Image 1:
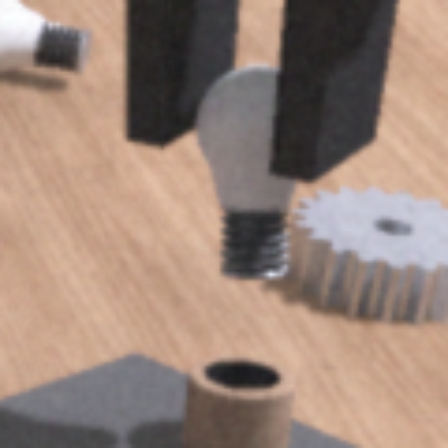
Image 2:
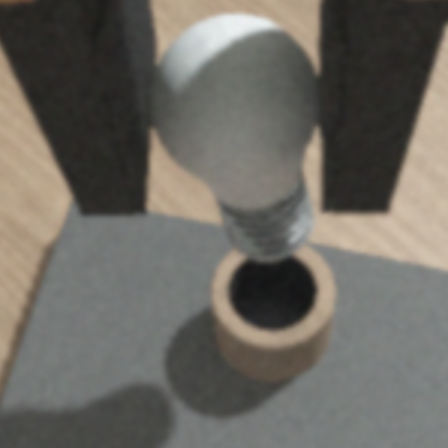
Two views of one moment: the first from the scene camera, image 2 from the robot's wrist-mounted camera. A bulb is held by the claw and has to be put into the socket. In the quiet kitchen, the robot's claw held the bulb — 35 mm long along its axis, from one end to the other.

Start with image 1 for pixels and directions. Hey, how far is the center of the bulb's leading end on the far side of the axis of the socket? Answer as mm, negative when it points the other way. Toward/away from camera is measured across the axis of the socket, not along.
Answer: 0

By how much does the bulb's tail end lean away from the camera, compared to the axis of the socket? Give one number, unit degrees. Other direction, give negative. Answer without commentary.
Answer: 10

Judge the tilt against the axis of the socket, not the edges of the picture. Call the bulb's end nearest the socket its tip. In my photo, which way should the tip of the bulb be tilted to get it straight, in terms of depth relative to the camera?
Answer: Away from the camera

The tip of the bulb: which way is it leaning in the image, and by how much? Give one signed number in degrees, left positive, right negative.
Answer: -5°

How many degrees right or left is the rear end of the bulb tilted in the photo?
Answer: 5° left.
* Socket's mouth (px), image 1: (242, 375)
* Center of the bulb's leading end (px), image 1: (253, 273)
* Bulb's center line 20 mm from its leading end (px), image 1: (255, 155)
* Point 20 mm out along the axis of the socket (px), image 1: (254, 266)
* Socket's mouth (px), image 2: (272, 290)
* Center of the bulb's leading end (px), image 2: (271, 227)
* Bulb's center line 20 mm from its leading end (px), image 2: (243, 127)
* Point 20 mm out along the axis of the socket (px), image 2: (271, 221)
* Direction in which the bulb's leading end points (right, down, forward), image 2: [0.16, 0.47, 0.87]
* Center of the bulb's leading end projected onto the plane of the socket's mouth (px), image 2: (272, 290)
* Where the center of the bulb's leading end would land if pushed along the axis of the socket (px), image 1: (242, 374)
